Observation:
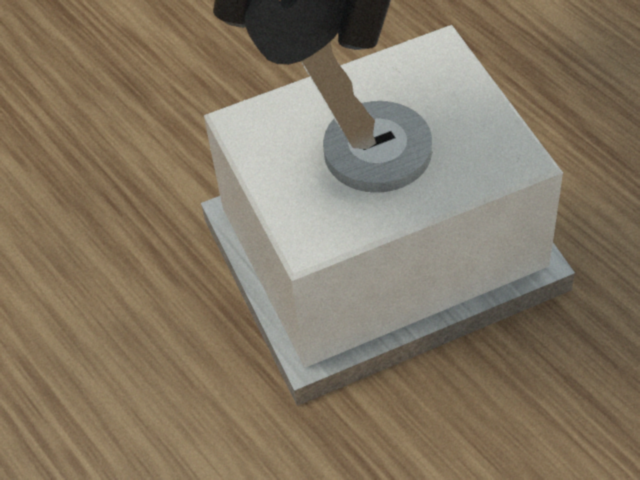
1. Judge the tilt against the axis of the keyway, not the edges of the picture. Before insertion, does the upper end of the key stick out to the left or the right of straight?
left
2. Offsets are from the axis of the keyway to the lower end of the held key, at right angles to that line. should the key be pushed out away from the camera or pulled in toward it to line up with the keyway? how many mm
pushed out away from the camera, 9 mm
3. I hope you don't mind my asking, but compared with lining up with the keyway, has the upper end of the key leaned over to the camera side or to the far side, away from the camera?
Camera side
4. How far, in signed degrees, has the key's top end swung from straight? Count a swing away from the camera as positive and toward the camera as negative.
-4°
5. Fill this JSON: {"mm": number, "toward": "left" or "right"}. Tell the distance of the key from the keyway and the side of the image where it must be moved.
{"mm": 2, "toward": "right"}
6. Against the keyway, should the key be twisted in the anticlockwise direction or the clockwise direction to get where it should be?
clockwise
